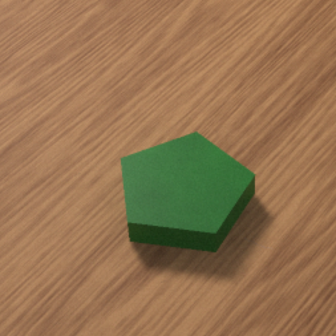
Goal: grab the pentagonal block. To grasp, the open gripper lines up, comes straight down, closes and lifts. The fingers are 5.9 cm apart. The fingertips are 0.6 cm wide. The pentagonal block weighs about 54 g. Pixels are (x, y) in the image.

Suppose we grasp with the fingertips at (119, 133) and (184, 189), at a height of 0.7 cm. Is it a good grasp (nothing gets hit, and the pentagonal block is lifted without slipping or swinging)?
No.
